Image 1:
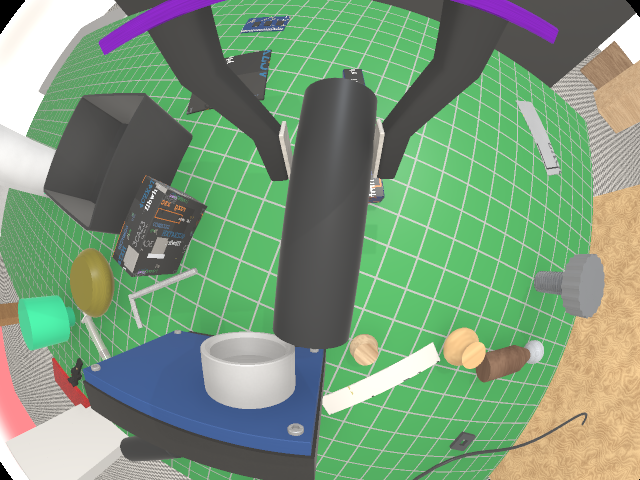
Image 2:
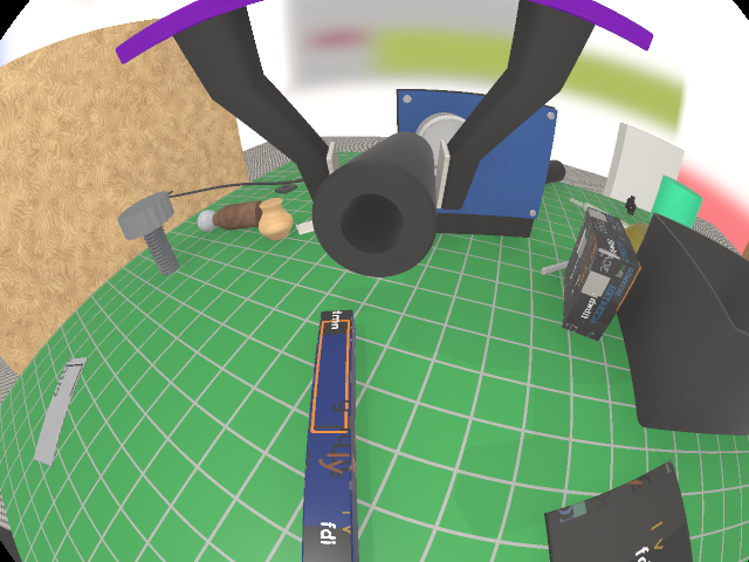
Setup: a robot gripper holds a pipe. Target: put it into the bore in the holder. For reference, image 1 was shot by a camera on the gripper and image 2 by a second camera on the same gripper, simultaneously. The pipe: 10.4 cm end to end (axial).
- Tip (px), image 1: (311, 331)
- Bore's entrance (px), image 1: (247, 345)
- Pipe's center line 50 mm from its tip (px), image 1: (325, 213)
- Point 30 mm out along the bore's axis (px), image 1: (246, 276)
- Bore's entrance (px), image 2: (449, 148)
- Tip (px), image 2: (405, 158)
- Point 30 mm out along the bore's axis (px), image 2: (458, 160)
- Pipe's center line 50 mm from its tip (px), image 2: (396, 177)
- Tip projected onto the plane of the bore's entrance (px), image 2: (405, 156)
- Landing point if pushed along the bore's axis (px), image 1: (310, 346)
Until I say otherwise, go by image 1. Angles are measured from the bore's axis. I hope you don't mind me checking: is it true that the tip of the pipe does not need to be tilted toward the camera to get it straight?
No
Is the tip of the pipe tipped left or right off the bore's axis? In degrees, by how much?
Left, 4°
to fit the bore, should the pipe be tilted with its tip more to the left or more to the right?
right
